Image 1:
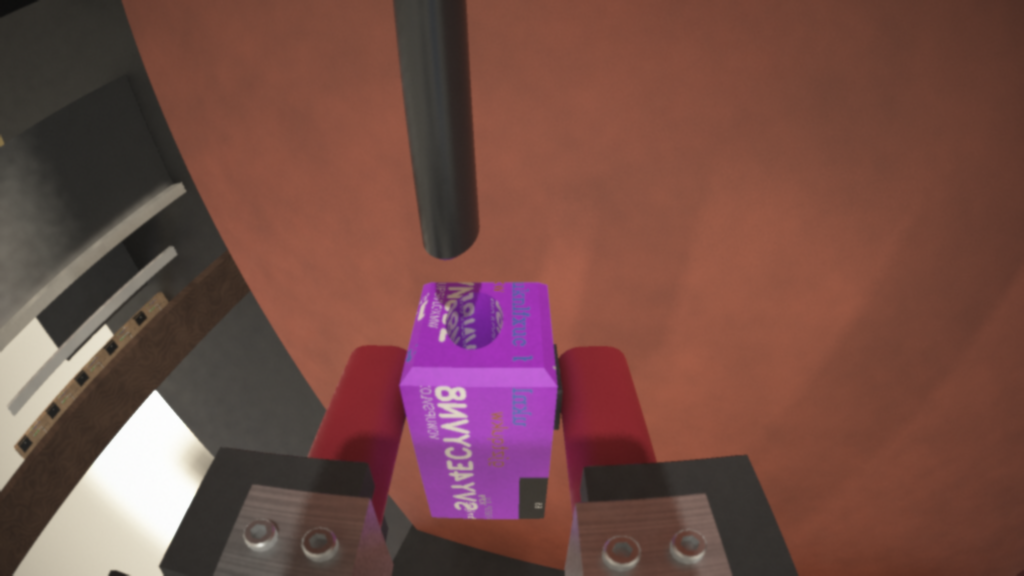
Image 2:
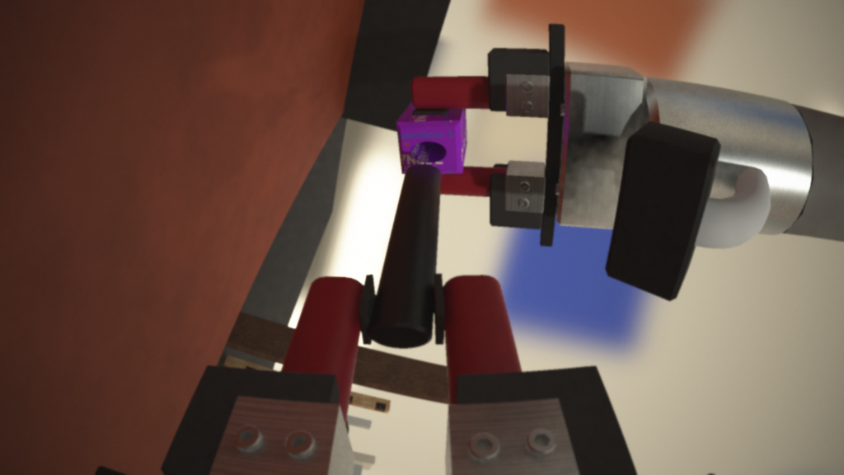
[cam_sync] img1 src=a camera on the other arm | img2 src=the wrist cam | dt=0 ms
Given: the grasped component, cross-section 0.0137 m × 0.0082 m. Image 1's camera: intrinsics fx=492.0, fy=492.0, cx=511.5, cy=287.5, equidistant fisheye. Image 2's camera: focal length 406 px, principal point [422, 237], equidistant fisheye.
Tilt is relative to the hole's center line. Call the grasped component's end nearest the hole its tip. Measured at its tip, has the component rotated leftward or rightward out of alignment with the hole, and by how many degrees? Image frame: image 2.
Leftward, 5°
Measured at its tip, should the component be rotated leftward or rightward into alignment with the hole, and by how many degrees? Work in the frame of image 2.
Rightward, 5°
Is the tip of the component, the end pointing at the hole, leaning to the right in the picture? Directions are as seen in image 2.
No
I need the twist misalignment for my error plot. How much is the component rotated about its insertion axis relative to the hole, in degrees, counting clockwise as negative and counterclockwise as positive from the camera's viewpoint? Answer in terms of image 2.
-4°
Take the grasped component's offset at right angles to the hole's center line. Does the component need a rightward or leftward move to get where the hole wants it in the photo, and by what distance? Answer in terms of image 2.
Leftward, 1.1 mm
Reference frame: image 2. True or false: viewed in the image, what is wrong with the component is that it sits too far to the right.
True
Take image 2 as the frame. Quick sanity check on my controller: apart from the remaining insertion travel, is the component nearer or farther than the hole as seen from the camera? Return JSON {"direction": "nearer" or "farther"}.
{"direction": "farther"}
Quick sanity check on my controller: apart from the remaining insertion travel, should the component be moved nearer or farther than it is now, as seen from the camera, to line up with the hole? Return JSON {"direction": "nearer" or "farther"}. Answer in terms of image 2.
{"direction": "nearer"}
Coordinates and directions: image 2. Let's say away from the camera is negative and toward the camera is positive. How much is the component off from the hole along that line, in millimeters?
-2.4 mm
